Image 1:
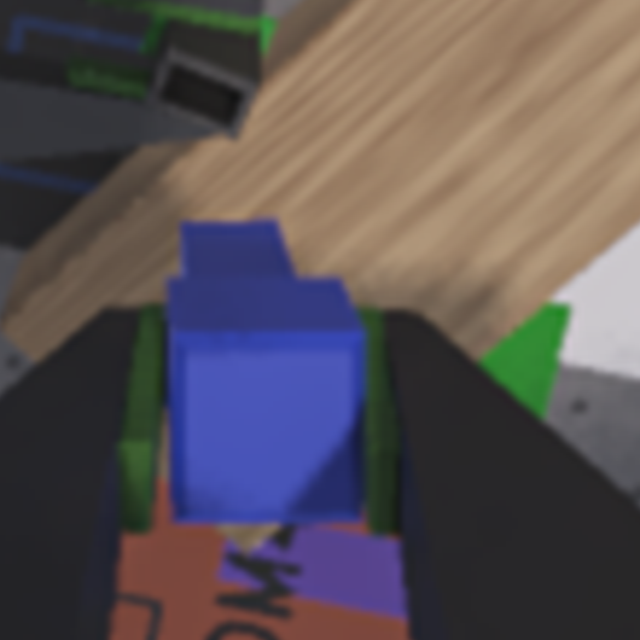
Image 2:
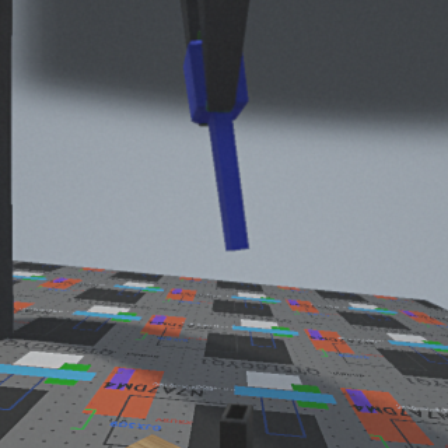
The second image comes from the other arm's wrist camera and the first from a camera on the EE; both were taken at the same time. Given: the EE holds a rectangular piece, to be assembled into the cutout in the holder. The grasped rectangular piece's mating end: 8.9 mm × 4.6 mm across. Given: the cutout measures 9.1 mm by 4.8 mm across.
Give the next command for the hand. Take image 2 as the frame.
Tilt the rectangular piece's rear end 8 degrees to the right and 2 degrees nearer to the camera, pivoting on its tip. Turn it 23 degrees clockwise, as seen from its rear end. Move the rectangular piece 4 mm nearer to the camera. Then slide it straight in.
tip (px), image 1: (229, 245)
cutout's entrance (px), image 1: (202, 95)
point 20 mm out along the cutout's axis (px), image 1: (195, 153)
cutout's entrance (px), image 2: (237, 411)
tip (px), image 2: (237, 250)
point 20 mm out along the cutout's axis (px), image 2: (237, 342)
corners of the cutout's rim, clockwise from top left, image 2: (231, 404), (248, 405), (242, 419), (225, 418)
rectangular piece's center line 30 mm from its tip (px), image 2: (220, 129)
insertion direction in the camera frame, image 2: [0.00, 0.97, 0.23]
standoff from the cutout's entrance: 44 mm
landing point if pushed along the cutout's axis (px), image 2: (235, 405)
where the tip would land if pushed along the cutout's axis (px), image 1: (235, 99)

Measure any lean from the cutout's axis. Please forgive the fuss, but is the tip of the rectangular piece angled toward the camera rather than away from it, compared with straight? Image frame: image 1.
No

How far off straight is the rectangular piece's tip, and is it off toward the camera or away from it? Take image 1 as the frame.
8°, away from the camera
